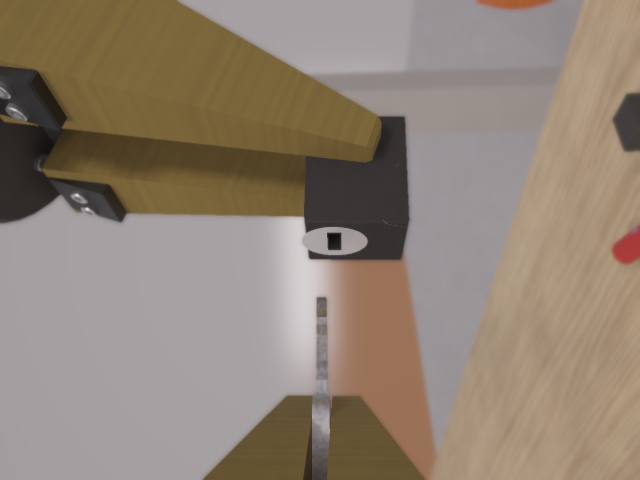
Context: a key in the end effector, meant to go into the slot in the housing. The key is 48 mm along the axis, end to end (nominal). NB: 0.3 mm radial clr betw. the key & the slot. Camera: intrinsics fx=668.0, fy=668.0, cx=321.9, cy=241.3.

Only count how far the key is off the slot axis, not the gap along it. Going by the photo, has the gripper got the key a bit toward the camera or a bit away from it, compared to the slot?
A bit away from the camera, 12.9 mm.

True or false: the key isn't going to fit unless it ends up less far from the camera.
True

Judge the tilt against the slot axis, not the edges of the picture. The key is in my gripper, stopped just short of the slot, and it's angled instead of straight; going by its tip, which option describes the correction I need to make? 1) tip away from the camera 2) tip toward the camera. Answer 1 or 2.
1

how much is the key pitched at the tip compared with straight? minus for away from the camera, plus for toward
+3°

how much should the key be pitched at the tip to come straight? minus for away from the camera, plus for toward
-3°

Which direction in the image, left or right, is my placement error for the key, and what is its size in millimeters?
Left, 2.7 mm

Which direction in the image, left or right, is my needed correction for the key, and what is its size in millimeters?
Right, 2.7 mm

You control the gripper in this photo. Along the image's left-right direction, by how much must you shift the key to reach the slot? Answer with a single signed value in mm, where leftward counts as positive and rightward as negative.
-2.7 mm
